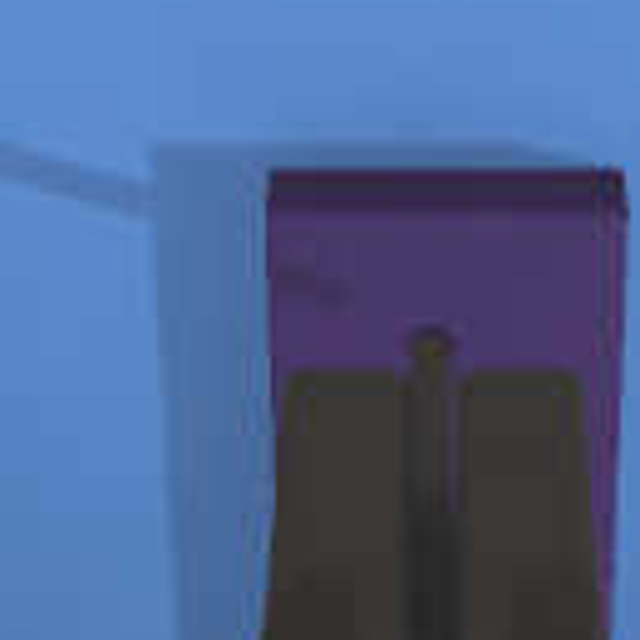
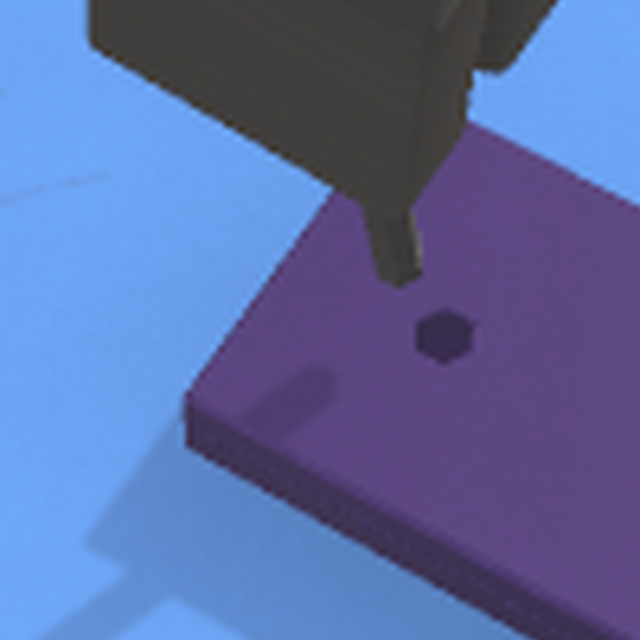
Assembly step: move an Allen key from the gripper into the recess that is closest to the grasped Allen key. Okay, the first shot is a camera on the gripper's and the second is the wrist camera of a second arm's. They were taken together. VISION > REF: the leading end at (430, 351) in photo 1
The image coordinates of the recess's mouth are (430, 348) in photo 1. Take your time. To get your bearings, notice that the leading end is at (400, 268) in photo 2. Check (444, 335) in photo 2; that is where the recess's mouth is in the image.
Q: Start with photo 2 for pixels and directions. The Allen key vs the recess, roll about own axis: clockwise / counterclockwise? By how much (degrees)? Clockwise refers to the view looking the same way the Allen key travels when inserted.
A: Can't tell exactly from this view: somewhere between 15 deg clockwise and 15 deg counterclockwise. I'd look again from closer, or from another side.
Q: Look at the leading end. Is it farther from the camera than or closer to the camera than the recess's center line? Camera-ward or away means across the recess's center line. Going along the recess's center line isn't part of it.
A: Farther
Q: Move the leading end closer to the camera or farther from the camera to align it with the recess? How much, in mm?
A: 2 mm closer
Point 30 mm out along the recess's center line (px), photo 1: (430, 608)
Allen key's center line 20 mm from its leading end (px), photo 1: (432, 484)
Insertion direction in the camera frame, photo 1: [0.00, -0.47, 0.88]
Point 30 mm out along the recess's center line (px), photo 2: (447, 59)
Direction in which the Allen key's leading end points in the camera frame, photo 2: [0.14, 0.53, 0.84]
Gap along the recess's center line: 5 mm
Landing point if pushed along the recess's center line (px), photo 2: (401, 311)
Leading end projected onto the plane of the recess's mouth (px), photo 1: (430, 312)
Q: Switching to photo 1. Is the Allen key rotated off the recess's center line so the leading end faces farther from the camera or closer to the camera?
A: Farther
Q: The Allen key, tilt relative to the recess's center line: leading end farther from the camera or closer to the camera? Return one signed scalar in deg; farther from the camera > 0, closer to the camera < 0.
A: 8
